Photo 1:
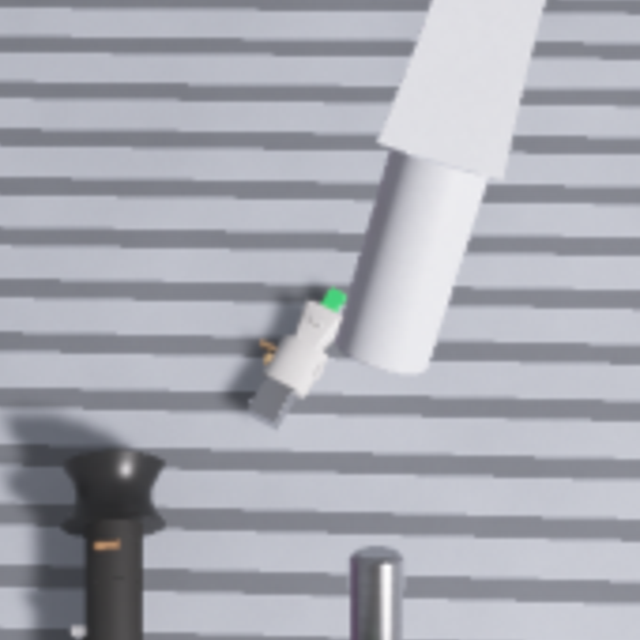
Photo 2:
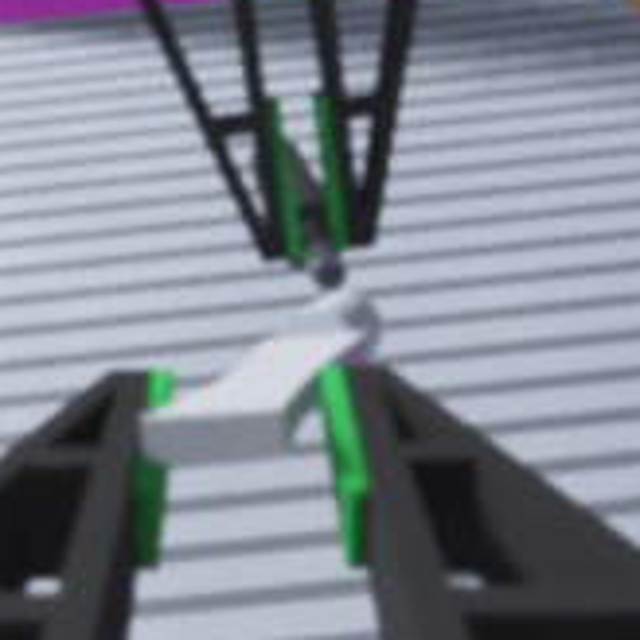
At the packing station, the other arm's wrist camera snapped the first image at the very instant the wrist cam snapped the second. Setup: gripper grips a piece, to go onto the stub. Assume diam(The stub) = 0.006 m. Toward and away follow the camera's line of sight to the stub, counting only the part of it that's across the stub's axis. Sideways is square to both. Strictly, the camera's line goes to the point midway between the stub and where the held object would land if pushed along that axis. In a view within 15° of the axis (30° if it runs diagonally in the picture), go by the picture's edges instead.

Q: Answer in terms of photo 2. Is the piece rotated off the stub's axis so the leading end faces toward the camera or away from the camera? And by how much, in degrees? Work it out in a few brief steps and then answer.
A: Leading end at [346, 327]
50 mm back along its center line: [260, 398]
If it were straight, that would be at [412, 472]
The difference has a component of 120.1 px toward the camera
At about 9.54 px/mm, that's 120.1 / 9.54 = 12.6 mm
Its tail end leans asin(12.6 / 50) = 15° that way, so its leading end points away from the camera
=> Away, 15°
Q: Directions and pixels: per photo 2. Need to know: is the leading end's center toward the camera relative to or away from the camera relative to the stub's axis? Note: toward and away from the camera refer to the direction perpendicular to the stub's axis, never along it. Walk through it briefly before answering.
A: Photo 2: leading end at [346, 327], stub at [329, 275]
Photo 1: leading end at [379, 355], stub at [376, 552]
Let g be the gap along the axis, d the offset away from photo 2's camera, and s the offset to the right in photo 2
s ≈ -1.0 mm
In photo 2 it looks 7.7 mm out along the axis: 0.27 g + 0.96 d + 0.01 s = 7.7
In photo 1 it looks 21.0 mm out along the axis: 0.96 g + 0.26 d - 0.08 s = 21.0
Solving: g = 21.2 mm, d = 2.1 mm
=> Away
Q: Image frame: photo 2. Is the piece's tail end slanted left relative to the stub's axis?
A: Yes
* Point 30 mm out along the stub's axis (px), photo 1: [376, 273]
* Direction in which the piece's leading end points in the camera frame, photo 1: [-0.28, 0.90, 0.33]
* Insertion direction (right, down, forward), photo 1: [0.00, 0.99, 0.16]
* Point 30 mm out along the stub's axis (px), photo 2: [356, 330]
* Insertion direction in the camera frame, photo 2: [-0.02, -0.09, 1.00]
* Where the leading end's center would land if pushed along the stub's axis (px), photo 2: [329, 289]
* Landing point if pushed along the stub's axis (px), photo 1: [379, 546]
